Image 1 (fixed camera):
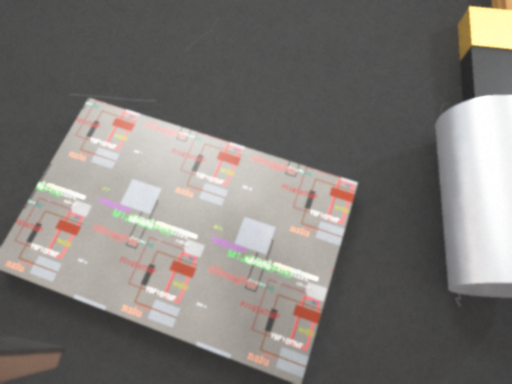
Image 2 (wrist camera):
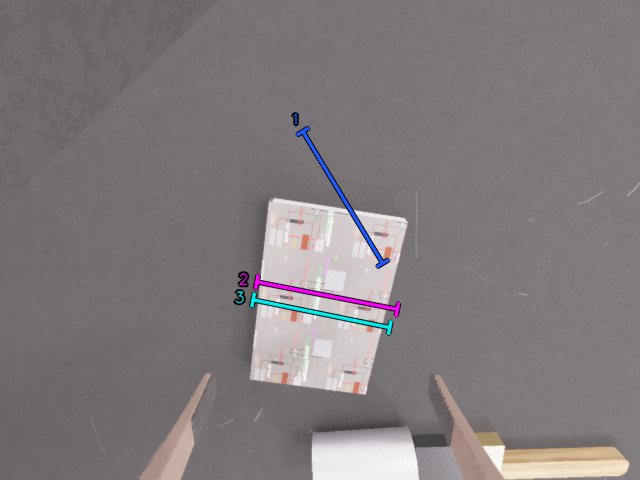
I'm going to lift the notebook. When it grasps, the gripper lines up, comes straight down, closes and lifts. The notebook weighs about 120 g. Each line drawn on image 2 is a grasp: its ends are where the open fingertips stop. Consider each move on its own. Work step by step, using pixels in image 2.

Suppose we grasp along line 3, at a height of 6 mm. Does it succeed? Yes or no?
Open fingertips: [253, 299] and [389, 327]
Way in: clear.
The fingers overlap it by 6 mm from their tips.
Width at the pads: 89 mm
Once gripped, the pads press on it head-on.
Weight: about 120 g
Center of mass: [322, 303], 8 mm horizontally from the middle of where it's gripped
The pads can hold that.
Answer: Yes

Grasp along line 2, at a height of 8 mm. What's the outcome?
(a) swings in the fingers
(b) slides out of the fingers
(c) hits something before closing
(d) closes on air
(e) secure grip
Open fingertips: [256, 281] and [397, 309]
Way in: clear.
The fingers overlap it by 4 mm from their tips.
Width at the pads: 89 mm
Once gripped, the pads press on it head-on.
Weight: about 120 g
Center of mass: [322, 303], 8 mm horizontally from the middle of where it's gripped
The pads can hold that.
Answer: e
